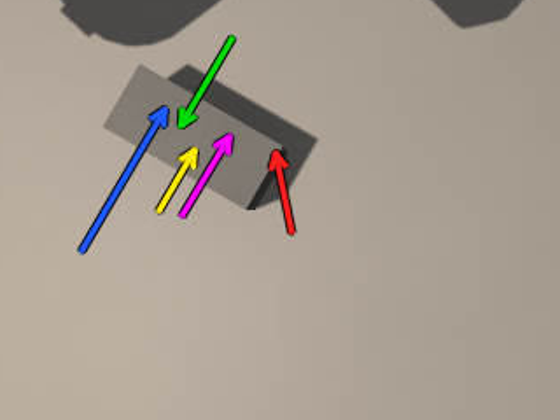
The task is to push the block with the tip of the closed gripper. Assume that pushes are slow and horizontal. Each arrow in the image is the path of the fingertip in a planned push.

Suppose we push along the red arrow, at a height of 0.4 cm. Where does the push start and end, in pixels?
From (291, 231) to (275, 153)

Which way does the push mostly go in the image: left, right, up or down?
up

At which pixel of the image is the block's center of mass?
(201, 141)

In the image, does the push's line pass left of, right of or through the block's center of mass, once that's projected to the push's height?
Right of it

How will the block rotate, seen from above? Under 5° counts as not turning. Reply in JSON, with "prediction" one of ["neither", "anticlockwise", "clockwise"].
{"prediction": "anticlockwise"}
